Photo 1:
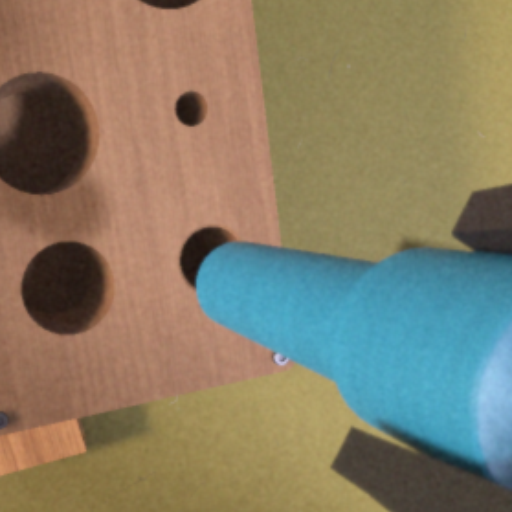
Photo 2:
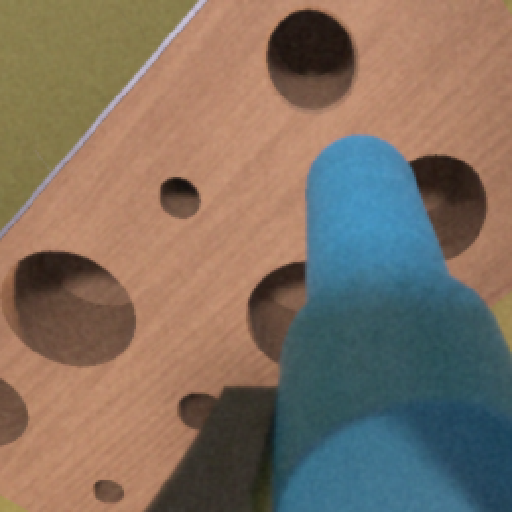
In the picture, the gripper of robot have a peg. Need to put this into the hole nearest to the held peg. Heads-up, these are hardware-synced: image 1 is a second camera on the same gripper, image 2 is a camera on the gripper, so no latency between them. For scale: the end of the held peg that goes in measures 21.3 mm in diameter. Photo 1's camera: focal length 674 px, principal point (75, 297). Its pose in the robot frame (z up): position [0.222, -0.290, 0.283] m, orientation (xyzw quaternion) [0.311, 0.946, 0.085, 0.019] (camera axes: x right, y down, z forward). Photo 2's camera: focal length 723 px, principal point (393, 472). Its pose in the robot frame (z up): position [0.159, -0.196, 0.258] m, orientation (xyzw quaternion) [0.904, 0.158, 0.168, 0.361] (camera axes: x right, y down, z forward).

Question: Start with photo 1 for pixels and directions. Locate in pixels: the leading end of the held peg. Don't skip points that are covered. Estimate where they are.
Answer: (234, 283)
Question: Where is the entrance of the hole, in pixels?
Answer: (212, 259)
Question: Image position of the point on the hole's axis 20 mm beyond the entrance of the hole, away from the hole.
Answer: (236, 265)
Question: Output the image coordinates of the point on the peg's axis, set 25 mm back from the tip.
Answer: (281, 298)
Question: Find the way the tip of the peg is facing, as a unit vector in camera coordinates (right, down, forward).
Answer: [-0.16, -0.15, 0.98]
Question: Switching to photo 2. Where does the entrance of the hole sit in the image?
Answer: (311, 62)
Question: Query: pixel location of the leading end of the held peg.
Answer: (360, 189)
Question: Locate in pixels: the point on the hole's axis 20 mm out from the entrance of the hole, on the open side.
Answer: (311, 79)
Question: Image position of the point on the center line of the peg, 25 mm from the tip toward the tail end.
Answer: (368, 238)
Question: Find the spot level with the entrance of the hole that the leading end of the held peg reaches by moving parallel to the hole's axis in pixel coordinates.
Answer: (346, 118)
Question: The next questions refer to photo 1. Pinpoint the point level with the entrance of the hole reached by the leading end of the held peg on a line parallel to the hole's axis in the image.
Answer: (168, 262)
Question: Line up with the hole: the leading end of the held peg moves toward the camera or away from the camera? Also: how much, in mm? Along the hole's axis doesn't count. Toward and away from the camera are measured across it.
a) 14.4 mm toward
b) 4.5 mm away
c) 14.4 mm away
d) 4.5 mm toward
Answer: c
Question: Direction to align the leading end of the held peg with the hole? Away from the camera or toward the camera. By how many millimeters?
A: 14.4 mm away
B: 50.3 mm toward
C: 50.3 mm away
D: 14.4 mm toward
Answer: A
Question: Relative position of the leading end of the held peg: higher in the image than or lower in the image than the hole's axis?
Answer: lower
